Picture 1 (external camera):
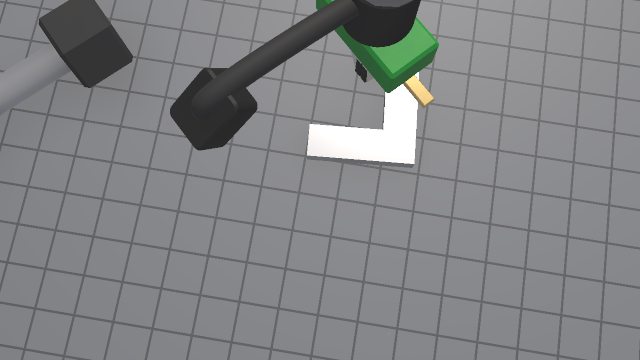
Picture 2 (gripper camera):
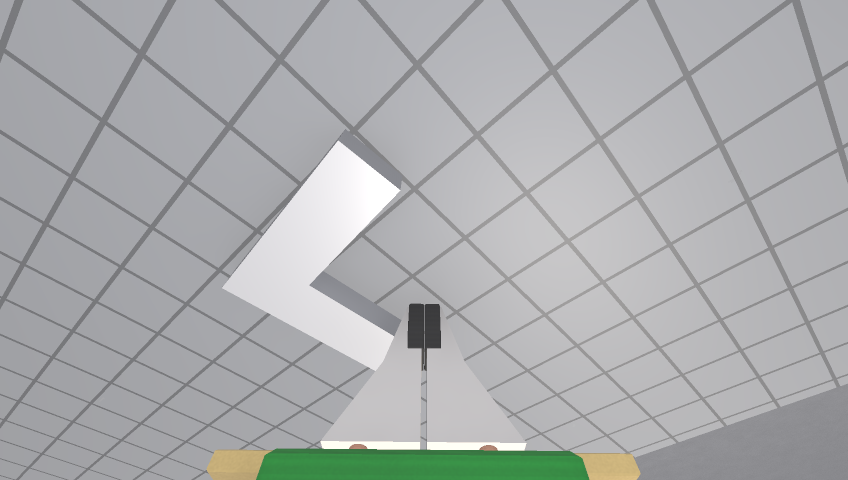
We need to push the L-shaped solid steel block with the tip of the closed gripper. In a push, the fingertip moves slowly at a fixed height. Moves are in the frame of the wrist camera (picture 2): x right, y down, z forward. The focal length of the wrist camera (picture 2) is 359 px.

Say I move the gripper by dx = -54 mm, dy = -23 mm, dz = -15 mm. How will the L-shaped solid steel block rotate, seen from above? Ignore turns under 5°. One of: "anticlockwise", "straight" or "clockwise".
straight
